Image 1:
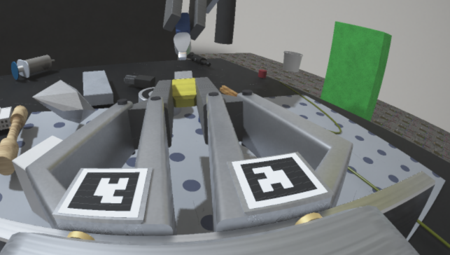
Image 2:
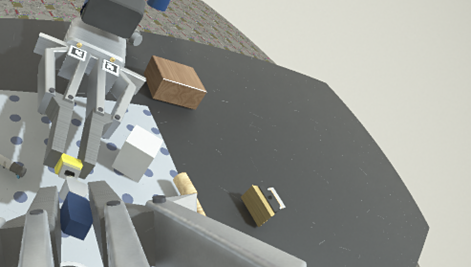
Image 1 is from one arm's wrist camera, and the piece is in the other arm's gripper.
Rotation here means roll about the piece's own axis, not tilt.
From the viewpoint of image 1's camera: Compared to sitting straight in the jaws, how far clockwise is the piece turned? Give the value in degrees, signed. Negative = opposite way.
-30.7
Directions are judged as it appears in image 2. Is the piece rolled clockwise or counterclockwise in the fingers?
clockwise
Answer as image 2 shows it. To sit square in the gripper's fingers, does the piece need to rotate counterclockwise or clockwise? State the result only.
counterclockwise
